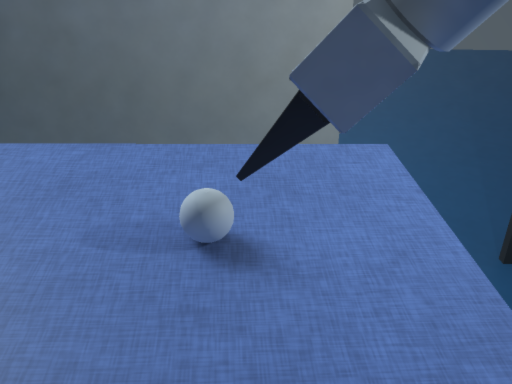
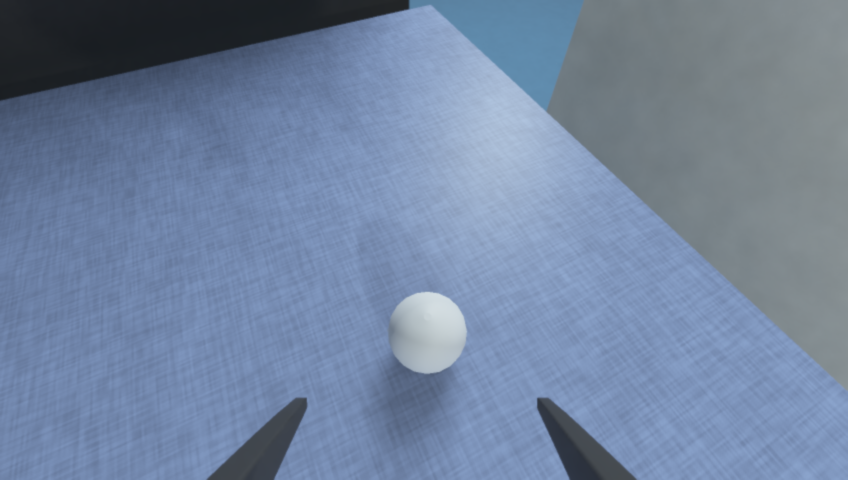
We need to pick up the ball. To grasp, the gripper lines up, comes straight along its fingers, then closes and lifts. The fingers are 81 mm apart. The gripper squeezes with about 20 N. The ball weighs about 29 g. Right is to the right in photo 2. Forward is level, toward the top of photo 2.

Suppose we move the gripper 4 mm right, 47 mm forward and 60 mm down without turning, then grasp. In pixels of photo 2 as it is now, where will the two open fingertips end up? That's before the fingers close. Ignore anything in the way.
[357, 330] and [500, 330]

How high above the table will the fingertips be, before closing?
27 mm

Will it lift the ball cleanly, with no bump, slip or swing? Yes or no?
Yes

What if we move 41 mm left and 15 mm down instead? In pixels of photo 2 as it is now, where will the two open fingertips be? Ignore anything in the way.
[210, 409] and [420, 409]

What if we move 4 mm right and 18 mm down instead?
[330, 410] and [536, 410]
